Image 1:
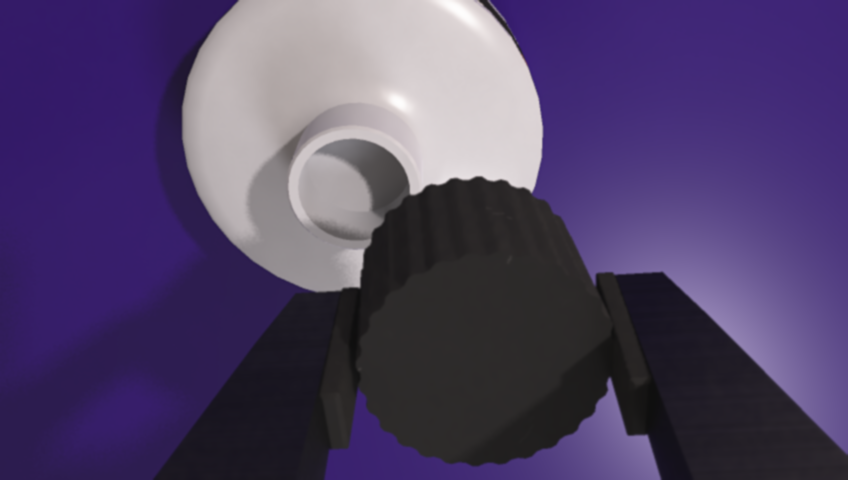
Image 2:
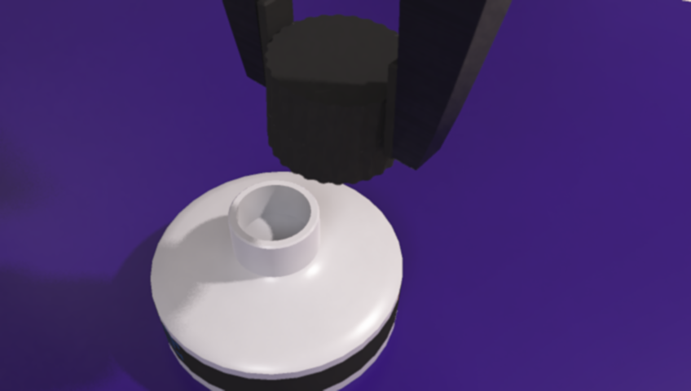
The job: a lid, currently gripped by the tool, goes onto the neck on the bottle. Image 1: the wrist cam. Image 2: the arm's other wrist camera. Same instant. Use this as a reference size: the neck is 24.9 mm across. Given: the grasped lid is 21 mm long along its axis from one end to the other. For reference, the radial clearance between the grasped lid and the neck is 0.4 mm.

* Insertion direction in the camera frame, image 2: [-0.02, 0.68, 0.73]
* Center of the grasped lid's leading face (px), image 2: (335, 135)
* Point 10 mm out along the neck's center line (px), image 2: (271, 186)
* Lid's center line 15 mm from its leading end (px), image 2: (339, 80)
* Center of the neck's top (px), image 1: (354, 191)
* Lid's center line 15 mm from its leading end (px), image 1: (481, 338)
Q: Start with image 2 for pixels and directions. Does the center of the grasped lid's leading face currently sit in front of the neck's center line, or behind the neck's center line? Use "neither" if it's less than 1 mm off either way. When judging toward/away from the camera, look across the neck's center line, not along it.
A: In front
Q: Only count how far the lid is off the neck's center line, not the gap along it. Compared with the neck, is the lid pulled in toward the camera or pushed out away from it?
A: Pulled in
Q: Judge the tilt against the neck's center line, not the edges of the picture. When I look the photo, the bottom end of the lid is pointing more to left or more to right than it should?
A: left
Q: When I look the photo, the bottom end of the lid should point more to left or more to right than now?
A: right
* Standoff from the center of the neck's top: 0.0374 m
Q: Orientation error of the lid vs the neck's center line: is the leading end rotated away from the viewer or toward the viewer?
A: Away
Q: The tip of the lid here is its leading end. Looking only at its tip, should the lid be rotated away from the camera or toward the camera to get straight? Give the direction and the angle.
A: Toward the camera, 1.6°
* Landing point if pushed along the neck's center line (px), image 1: (459, 169)
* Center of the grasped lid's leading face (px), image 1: (469, 276)
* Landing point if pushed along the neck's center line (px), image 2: (334, 242)
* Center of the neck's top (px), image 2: (273, 211)
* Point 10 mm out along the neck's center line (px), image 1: (349, 215)
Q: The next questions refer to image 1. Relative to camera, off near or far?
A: Near
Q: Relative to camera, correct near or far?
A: Far
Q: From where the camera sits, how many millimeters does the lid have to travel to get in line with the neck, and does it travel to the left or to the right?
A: 18.7 mm, to the left
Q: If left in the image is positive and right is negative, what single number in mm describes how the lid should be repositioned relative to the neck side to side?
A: +18.7 mm
